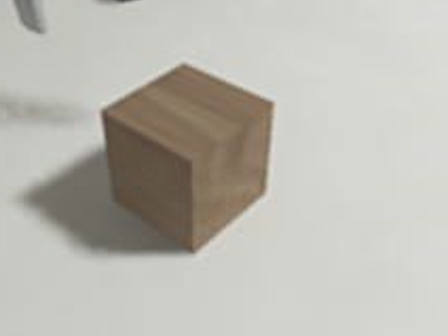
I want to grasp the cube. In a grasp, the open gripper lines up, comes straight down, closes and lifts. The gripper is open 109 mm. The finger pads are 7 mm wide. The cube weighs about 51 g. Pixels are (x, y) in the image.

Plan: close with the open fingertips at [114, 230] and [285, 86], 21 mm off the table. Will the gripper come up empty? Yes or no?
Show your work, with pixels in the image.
Way in: clear.
The fingers overlap it by 23 mm from their tips.
Width at the pads: 43 mm
Once gripped, the pads press on it head-on.
Weight: about 51 g
Center of mass: [188, 154], 5 mm horizontally from the middle of where it's gripped
The pads can hold that.
Answer: No
